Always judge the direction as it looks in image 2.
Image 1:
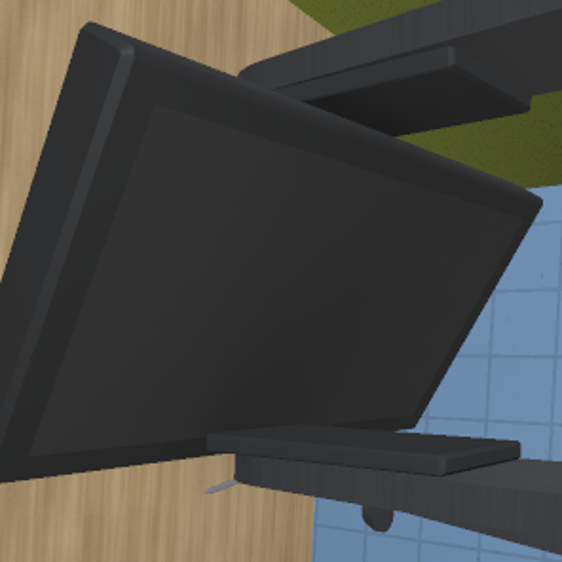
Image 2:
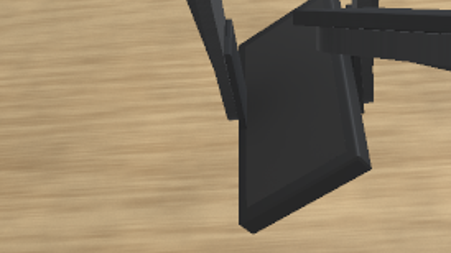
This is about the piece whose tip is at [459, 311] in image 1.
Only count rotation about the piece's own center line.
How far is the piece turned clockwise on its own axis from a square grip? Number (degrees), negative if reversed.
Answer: -31
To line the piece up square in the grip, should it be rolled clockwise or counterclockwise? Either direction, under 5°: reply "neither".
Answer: clockwise
